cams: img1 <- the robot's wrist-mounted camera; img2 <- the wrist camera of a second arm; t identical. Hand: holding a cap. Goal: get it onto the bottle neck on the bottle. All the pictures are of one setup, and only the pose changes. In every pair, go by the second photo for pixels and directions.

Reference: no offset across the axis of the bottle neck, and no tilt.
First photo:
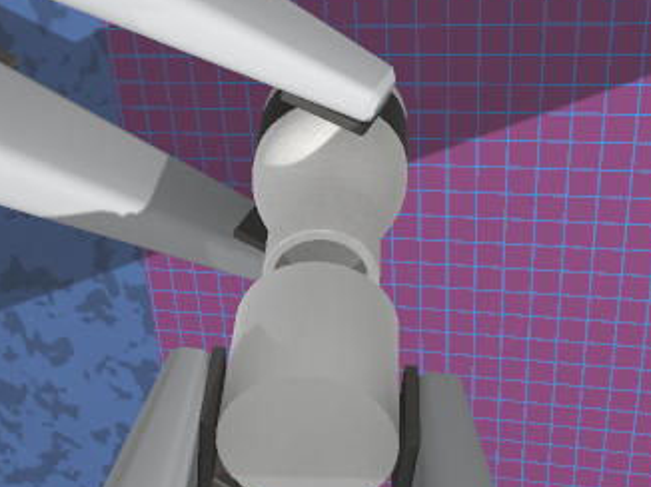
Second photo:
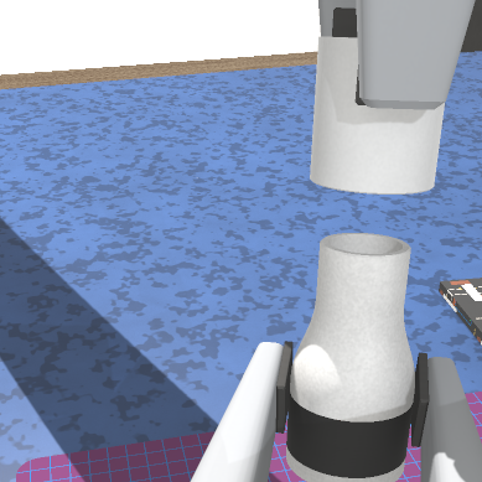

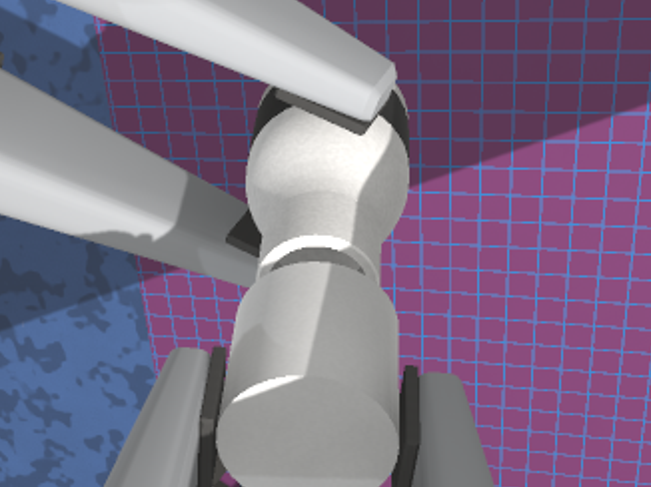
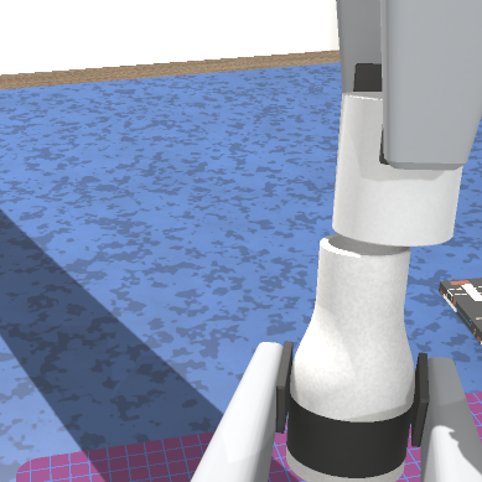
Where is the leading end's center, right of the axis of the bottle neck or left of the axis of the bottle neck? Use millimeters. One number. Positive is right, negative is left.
5.4

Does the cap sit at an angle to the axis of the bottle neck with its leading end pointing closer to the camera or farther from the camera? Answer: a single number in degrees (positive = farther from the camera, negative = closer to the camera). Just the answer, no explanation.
0

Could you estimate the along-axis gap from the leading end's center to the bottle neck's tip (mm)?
2.7 mm

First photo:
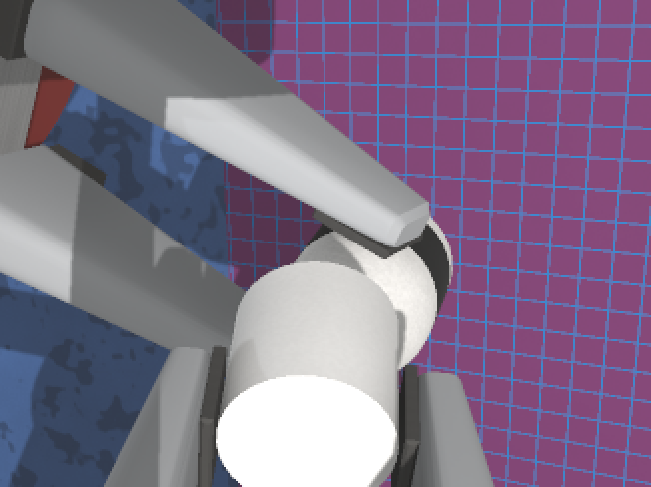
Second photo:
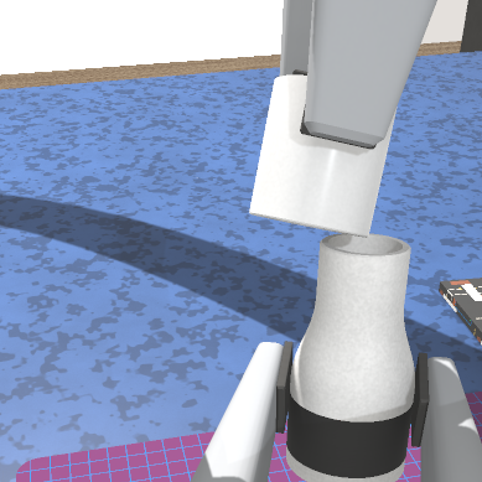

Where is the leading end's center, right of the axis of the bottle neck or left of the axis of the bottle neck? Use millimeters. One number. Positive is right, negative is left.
-12.7

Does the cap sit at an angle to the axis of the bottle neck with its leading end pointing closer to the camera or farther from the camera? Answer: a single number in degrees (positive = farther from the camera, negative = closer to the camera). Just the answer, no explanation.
-15

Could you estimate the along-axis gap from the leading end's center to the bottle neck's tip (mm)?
3.8 mm

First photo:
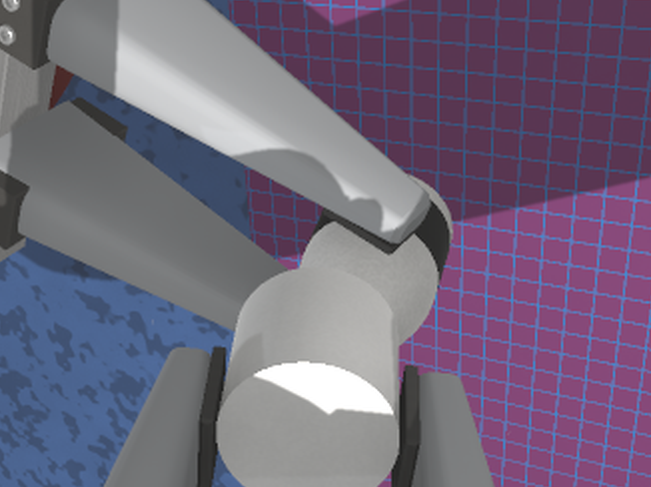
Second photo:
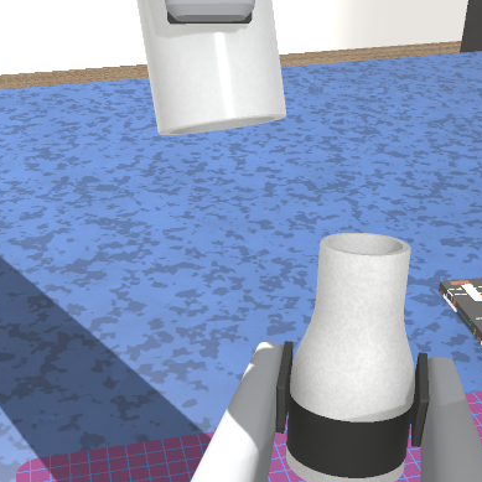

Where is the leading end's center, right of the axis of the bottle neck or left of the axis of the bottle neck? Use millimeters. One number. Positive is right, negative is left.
-31.6

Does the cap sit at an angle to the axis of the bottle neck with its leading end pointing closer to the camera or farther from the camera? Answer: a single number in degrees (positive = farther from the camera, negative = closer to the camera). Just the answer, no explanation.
-9

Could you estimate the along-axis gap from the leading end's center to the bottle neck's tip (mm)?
24.1 mm

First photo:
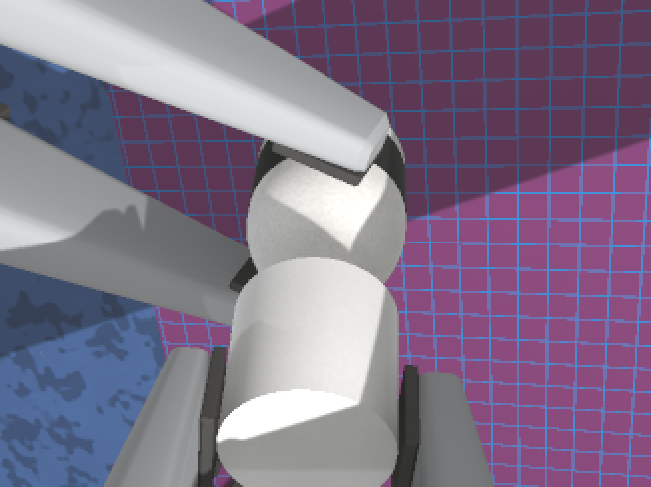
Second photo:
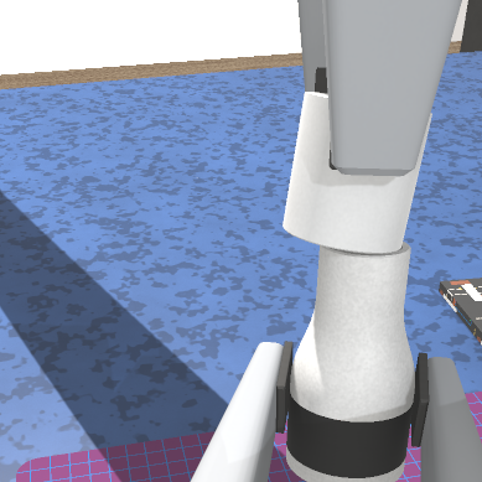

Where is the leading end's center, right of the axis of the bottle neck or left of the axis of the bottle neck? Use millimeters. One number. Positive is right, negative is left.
-5.3

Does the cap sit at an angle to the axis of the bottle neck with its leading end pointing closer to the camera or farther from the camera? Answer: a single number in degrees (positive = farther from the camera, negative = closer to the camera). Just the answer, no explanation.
-2

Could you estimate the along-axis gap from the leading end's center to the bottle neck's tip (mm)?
1.7 mm

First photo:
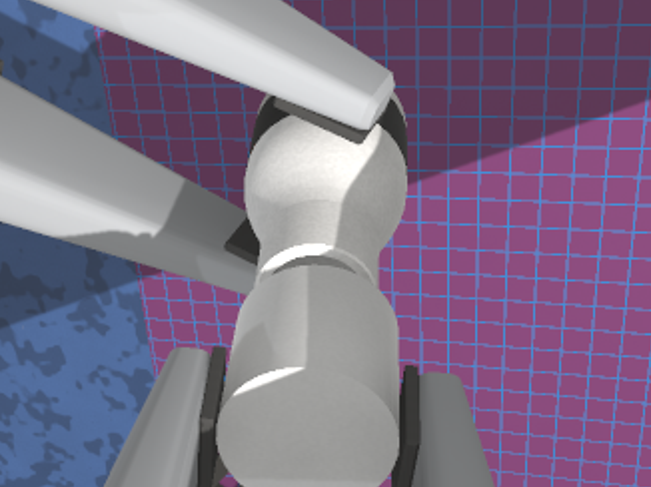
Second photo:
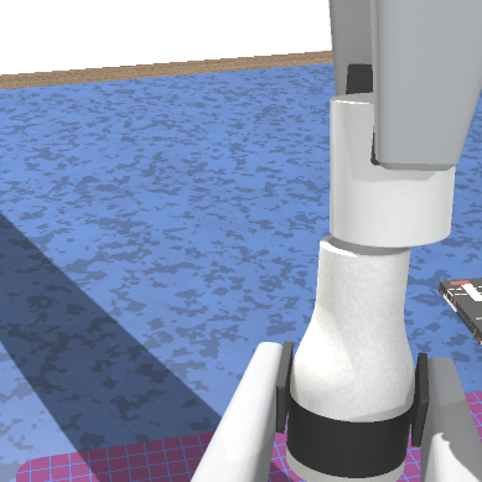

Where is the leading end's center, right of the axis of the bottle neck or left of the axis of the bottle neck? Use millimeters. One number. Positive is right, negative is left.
4.9

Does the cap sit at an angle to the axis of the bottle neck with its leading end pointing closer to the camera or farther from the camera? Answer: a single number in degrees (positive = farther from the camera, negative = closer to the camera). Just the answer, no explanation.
1

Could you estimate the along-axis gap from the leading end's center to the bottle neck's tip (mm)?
2.6 mm
